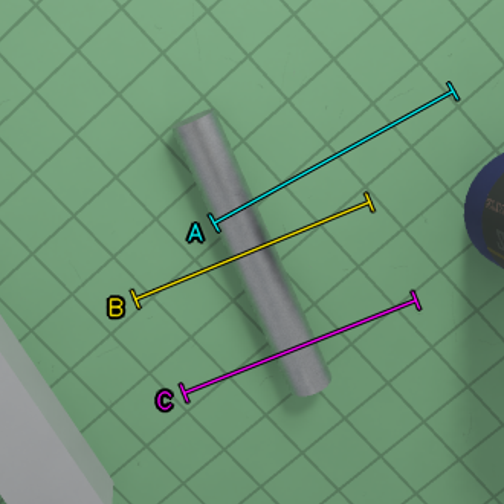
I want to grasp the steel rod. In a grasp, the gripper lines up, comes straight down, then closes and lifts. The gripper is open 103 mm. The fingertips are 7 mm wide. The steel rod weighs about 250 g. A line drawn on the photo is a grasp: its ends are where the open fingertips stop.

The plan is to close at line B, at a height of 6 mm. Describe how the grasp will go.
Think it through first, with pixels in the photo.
Open fingertips: (135, 299) and (369, 202)
Way in: clear.
The fingers overlap it by 13 mm from their tips.
Width at the pads: 18 mm
Once gripped, the pads press on it head-on.
Weight: about 250 g
Center of mass: (253, 254), 0 mm horizontally from the middle of where it's gripped
The pads can hold that.
Answer: It's held firmly, and lifts cleanly.
